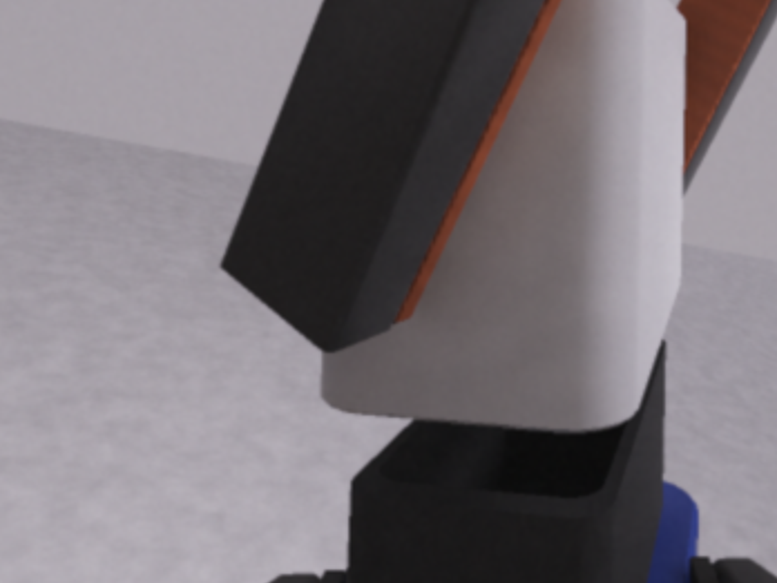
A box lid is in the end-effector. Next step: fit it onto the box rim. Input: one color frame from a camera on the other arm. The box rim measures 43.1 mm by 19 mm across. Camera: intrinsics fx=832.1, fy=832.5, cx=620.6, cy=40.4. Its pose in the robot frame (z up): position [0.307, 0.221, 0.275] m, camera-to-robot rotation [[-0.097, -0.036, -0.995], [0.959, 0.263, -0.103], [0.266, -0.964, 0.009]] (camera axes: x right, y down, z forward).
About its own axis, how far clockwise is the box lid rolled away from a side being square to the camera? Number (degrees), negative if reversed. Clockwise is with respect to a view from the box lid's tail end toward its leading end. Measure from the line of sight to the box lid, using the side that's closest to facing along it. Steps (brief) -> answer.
Across its leading end, its midline runs from (425, 317) to (664, 333)
Square to the camera, that would run from (417, 325) to (663, 325)
So it's rolled about 13° clockwise
So: 13
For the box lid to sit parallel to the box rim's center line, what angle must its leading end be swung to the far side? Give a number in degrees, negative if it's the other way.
0
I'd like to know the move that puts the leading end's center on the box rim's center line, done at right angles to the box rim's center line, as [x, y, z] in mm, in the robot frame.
[-0.4, 0.3, 0.1]
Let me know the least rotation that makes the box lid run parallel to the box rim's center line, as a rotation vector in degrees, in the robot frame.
[0, 0, 0]
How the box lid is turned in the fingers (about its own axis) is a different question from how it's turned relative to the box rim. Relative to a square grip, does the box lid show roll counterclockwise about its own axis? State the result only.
Yes
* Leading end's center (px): (542, 325)
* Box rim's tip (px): (544, 394)
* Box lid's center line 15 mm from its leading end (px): (547, 162)
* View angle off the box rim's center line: 71°
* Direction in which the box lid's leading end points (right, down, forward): [-0.02, 1.00, -0.06]
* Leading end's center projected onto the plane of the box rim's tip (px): (540, 396)
